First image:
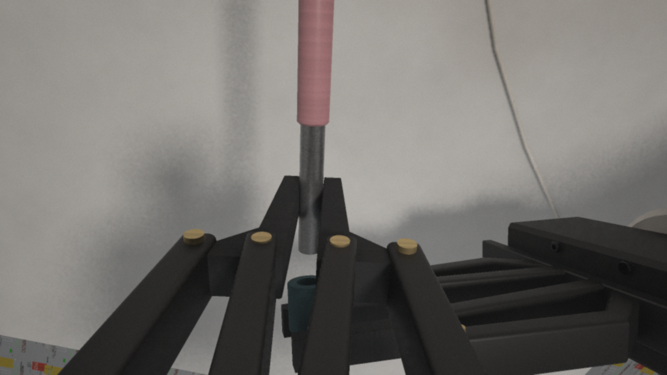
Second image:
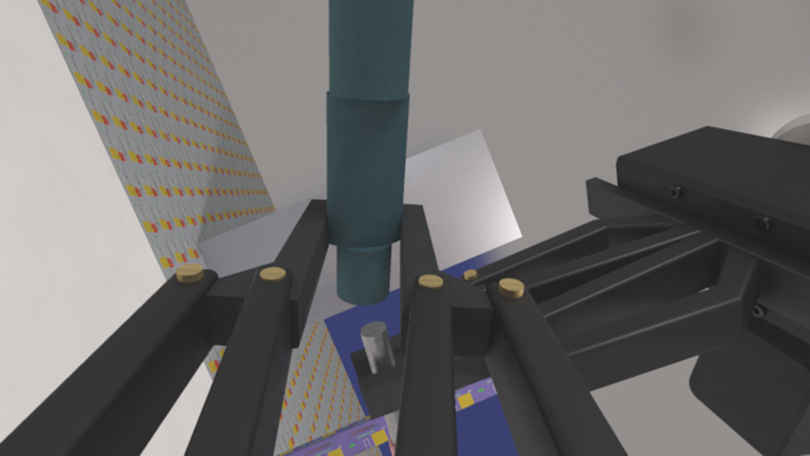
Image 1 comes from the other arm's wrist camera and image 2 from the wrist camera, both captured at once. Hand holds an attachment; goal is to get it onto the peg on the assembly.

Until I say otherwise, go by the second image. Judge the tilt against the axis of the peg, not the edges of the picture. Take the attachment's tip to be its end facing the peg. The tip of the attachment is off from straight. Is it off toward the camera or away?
away

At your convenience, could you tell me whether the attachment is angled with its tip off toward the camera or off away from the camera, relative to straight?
Away

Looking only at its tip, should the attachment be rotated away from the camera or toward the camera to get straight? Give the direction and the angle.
Toward the camera, 3.6°

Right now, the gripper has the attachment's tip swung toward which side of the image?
Left

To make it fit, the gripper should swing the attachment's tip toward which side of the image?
Right
